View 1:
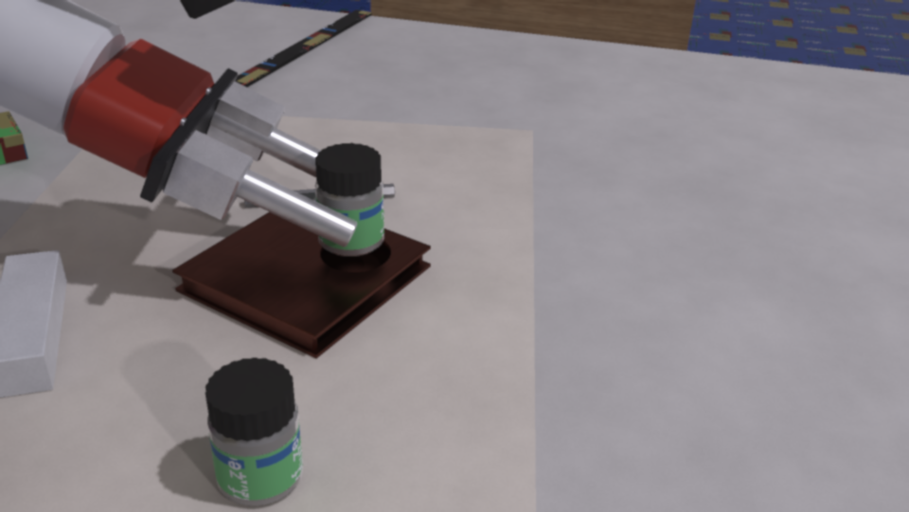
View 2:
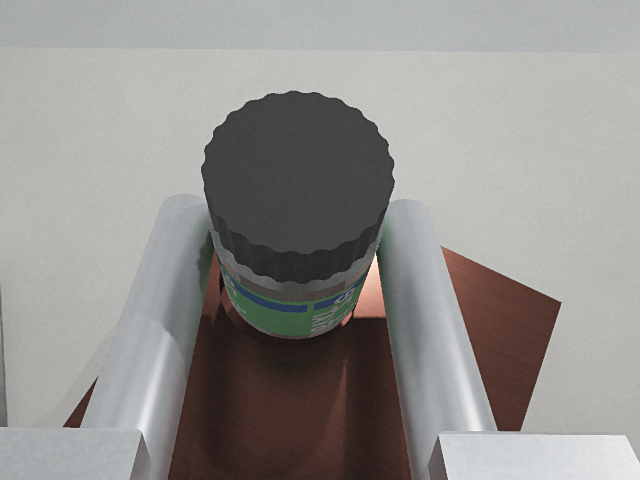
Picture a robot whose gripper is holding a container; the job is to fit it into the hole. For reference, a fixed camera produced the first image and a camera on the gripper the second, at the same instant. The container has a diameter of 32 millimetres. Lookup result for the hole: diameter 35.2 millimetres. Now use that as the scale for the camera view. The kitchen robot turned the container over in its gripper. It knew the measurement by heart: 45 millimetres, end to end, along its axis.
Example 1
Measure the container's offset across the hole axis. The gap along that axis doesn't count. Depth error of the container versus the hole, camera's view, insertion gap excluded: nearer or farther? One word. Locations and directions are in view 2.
nearer
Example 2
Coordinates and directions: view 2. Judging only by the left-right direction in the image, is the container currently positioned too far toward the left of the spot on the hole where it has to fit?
No
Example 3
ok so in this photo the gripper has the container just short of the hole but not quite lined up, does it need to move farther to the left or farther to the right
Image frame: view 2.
farther to the left
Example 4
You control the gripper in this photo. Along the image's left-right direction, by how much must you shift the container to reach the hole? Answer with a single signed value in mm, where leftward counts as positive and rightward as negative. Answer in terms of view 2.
+1.0 mm
